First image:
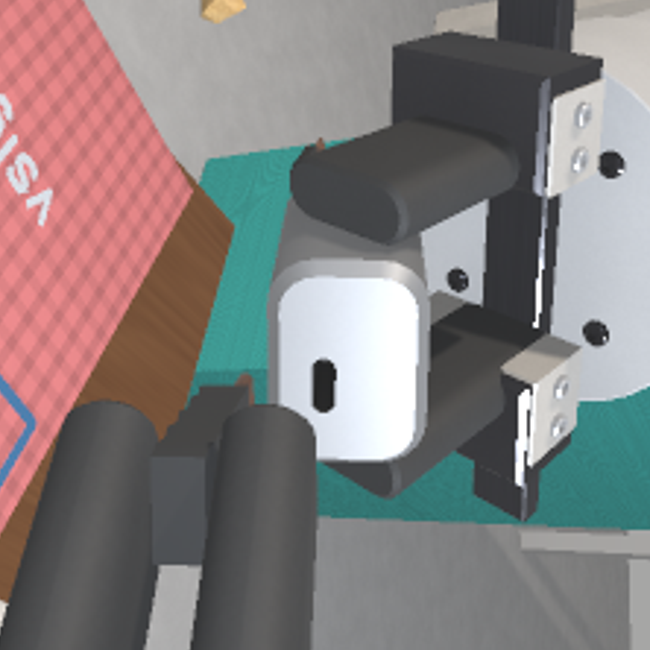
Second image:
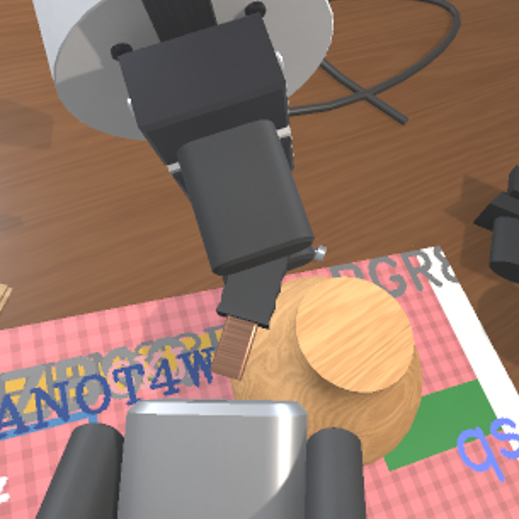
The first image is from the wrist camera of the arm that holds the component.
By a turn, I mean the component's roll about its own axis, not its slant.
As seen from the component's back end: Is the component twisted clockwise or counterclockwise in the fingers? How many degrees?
2° counterclockwise
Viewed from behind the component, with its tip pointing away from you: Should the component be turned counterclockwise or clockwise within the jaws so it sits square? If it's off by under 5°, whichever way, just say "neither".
neither
